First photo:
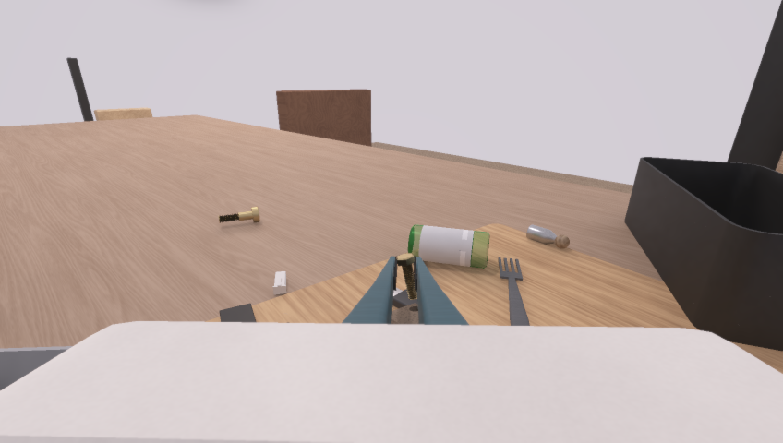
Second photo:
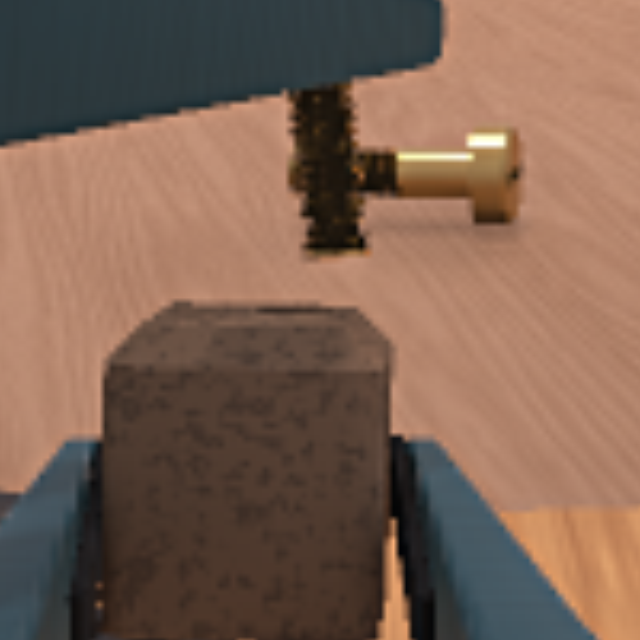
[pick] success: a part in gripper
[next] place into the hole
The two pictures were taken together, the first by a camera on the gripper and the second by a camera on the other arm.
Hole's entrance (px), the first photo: (414, 308)
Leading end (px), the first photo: (413, 297)
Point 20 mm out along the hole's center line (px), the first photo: (413, 267)
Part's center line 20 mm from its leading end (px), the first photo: (405, 257)
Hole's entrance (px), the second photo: (294, 311)
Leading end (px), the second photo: (337, 256)
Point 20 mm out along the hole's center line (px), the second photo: (299, 12)
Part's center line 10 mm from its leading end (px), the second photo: (321, 112)
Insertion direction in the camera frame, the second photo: [-0.02, 1.00, 0.05]
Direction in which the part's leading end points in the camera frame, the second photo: [0.11, 0.99, -0.06]
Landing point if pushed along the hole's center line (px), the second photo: (336, 307)
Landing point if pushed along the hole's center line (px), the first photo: (414, 304)

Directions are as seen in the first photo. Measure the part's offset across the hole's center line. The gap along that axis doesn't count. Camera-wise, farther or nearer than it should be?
Farther

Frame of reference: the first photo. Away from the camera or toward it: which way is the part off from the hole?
away

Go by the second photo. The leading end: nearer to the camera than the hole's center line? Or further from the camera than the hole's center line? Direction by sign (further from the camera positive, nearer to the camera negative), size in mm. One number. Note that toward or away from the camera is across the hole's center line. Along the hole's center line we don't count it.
3.7

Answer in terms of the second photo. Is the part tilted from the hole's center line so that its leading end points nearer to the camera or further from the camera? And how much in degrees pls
Nearer, 6 deg

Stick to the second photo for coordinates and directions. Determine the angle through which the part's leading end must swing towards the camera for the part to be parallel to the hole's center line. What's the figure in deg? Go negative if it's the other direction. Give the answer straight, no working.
-6
